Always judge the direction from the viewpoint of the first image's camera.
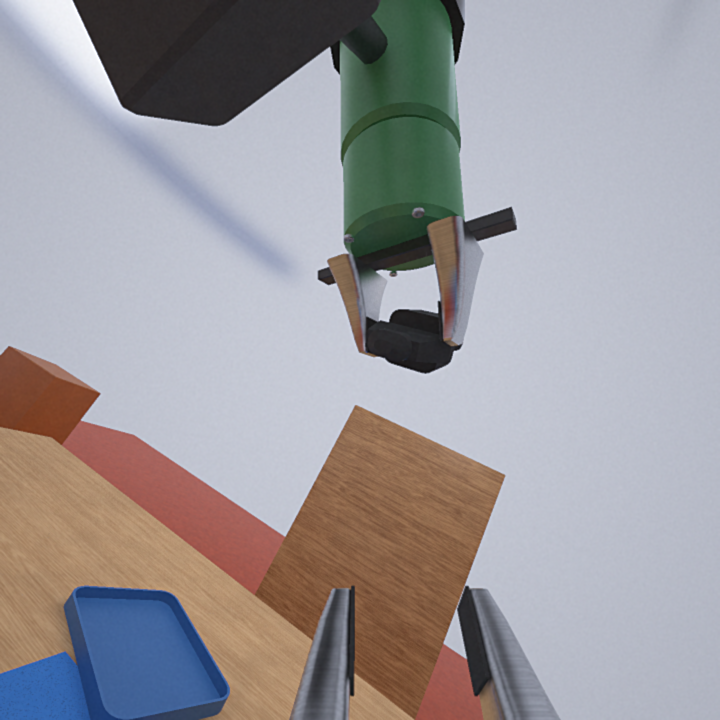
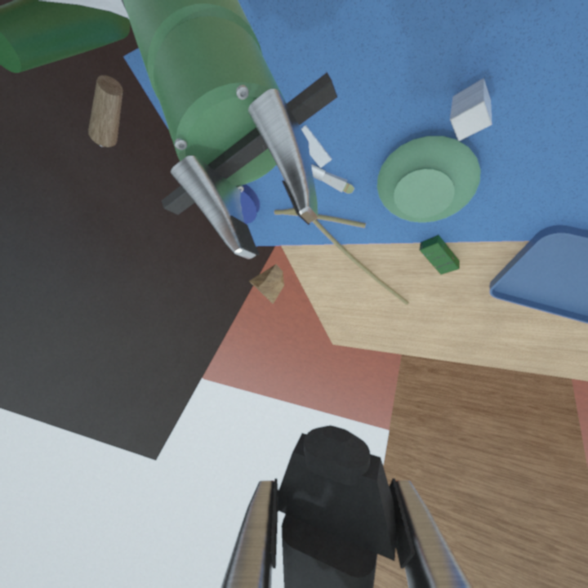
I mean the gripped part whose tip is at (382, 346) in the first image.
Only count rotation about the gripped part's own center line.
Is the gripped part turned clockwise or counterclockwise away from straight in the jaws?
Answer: clockwise
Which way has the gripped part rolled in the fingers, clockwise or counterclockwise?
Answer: clockwise
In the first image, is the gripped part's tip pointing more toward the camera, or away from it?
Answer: toward
